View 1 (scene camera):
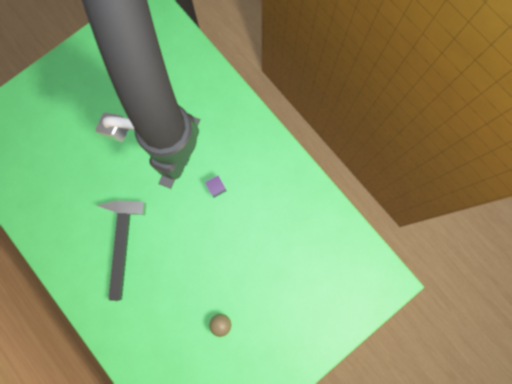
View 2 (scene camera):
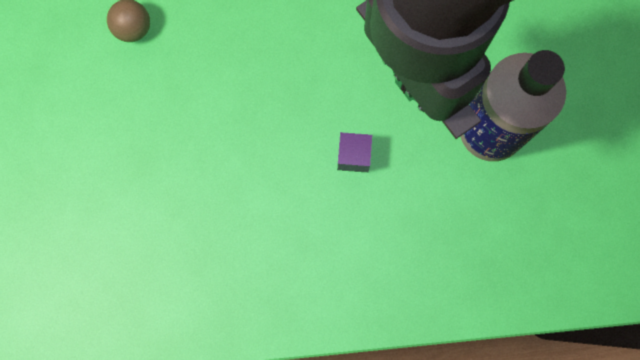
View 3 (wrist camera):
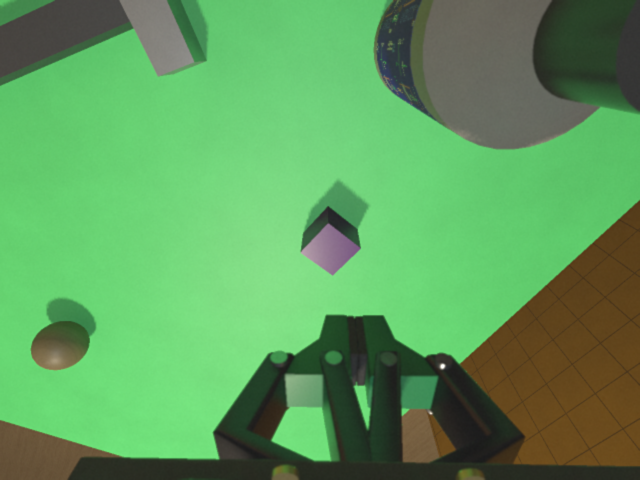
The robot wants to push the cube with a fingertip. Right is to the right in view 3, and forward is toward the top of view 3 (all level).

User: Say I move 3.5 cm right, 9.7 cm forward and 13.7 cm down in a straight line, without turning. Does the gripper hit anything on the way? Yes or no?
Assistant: Yes
